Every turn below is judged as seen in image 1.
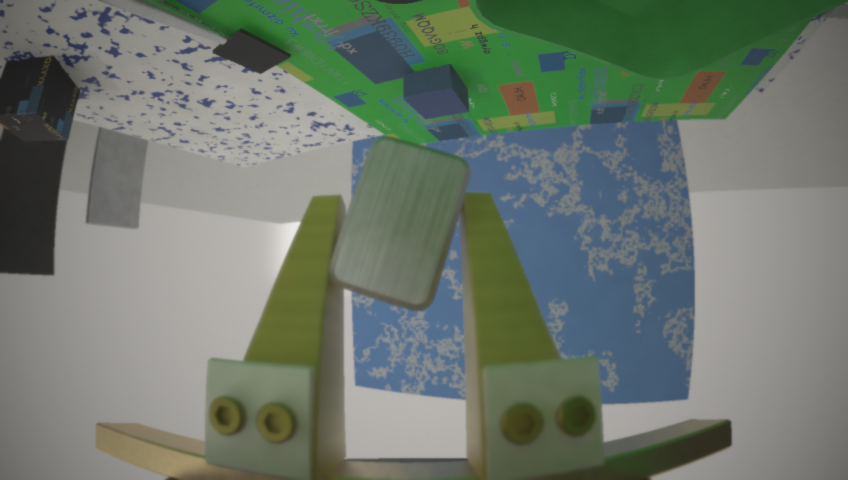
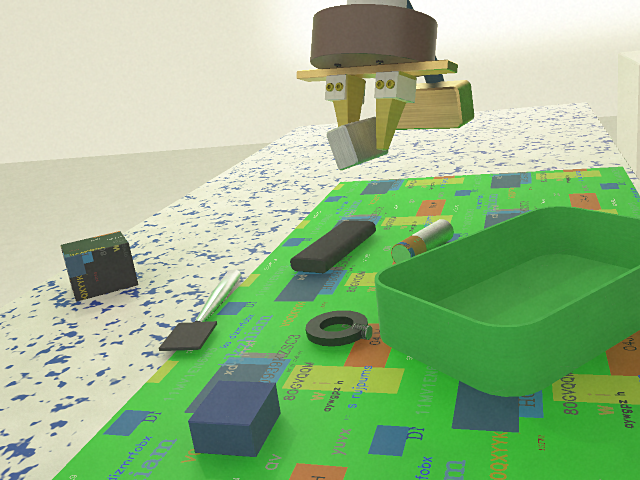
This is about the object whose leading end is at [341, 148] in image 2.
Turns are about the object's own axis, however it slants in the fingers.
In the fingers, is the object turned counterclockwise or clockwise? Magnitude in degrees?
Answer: Clockwise, 18°

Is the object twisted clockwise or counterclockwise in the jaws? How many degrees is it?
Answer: Clockwise, 18°
